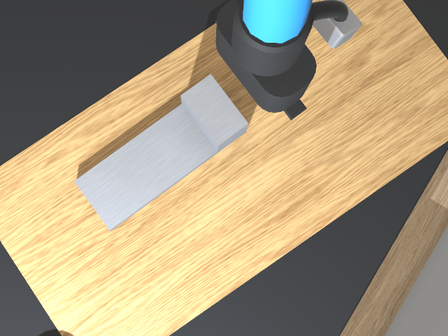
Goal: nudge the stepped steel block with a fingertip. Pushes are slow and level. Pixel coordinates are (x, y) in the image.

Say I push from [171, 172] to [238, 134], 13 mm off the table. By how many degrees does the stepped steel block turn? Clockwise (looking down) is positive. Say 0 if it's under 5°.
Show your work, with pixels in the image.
In the image, it goes mostly right.
The center of mass is at [182, 139].
The push's line passes below the center of mass.
Pushing right, below the center of mass, turns it counterclockwise.
Answer: -8
